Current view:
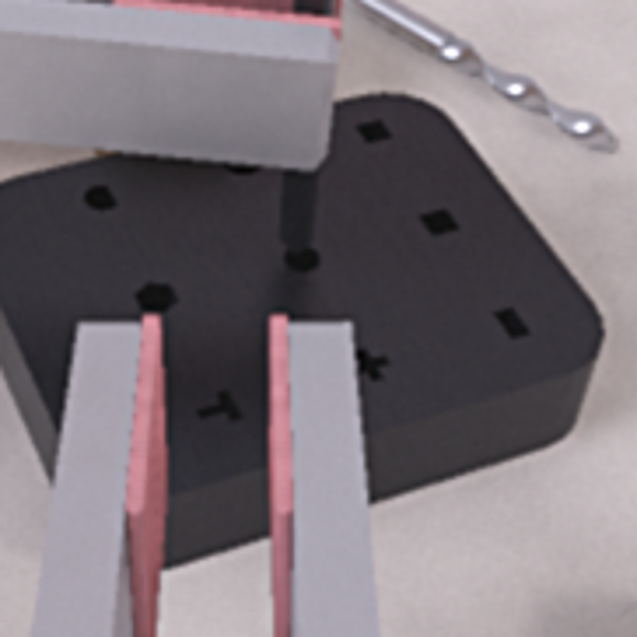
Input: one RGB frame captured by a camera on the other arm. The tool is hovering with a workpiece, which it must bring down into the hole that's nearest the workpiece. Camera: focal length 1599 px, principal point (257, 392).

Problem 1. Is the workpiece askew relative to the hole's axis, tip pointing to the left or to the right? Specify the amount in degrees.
1.3 degrees right
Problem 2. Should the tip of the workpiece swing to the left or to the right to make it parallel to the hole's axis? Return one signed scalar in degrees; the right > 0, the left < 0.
-1.3
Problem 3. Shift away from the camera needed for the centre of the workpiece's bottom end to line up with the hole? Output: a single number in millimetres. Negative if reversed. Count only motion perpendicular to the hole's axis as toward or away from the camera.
-1.1
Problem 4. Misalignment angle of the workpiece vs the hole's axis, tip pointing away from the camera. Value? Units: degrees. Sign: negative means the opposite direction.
5.6
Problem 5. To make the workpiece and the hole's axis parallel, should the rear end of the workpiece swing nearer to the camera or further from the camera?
Further
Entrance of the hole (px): (302, 258)
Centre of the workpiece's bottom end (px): (295, 249)
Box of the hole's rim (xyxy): [282, 245, 321, 272]
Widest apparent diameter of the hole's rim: 38 px
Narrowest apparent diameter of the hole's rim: 26 px
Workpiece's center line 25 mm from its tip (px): (303, 141)
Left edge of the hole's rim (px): (283, 256)
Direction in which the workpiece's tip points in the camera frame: [-0.03, 0.58, 0.81]
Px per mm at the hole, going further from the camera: 4.3
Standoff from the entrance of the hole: 0.8 mm
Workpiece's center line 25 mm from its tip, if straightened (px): (308, 131)
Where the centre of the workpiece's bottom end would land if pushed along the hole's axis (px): (295, 253)
